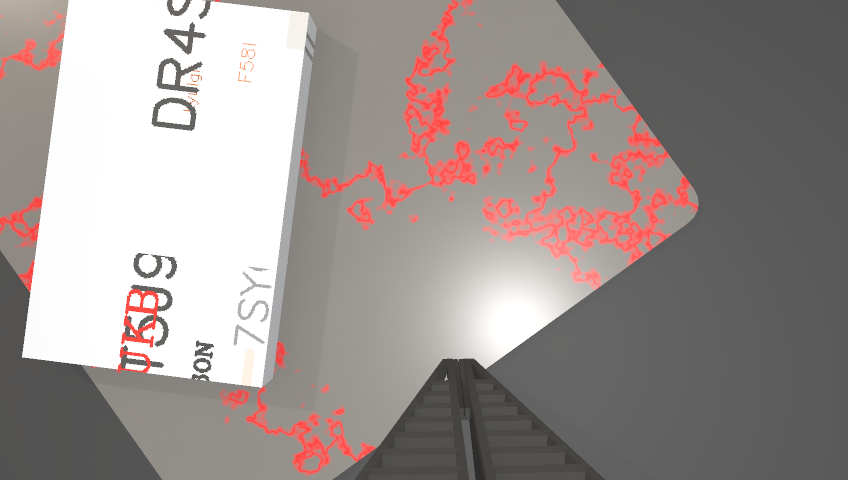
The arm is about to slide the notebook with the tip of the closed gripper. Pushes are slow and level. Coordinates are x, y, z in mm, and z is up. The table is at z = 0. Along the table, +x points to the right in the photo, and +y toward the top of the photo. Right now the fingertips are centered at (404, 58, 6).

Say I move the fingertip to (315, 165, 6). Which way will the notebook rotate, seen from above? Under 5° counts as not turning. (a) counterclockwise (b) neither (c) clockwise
a
